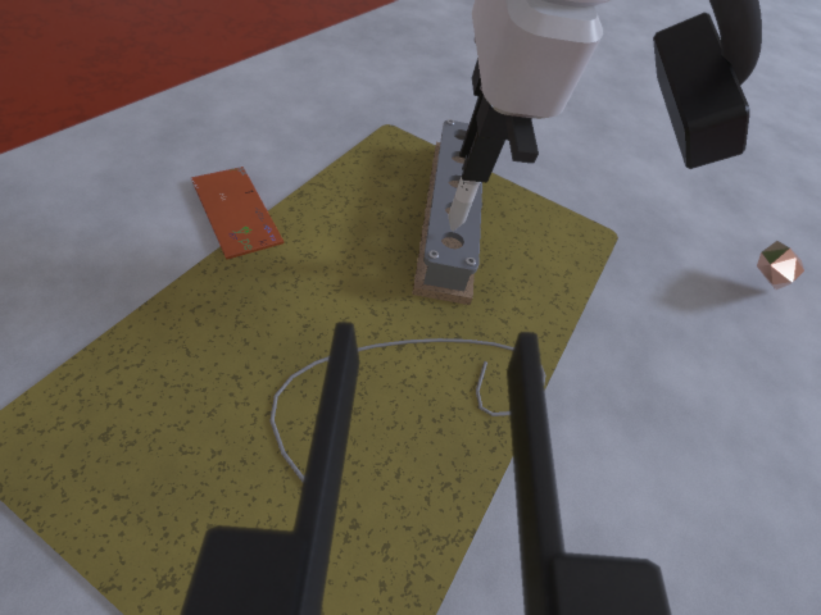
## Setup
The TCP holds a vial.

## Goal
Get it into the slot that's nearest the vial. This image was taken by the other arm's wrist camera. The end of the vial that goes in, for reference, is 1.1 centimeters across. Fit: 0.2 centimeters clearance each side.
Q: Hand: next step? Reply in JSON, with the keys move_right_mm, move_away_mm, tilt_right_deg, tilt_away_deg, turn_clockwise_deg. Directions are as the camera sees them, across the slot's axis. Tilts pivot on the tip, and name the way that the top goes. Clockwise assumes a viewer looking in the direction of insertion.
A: {"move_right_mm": 1.8, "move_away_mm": -2.1, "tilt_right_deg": -3, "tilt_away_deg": -1, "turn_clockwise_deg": 0}
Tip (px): (452, 229)
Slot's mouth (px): (452, 240)
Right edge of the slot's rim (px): (464, 243)
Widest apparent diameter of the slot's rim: 24 px
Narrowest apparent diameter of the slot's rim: 16 px
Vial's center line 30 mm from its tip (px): (466, 191)
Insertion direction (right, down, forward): [-0.13, 0.60, 0.79]
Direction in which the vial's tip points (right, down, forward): [-0.17, 0.60, 0.78]
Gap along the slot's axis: 7 mm
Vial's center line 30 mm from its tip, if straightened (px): (463, 191)
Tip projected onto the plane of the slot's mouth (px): (450, 237)
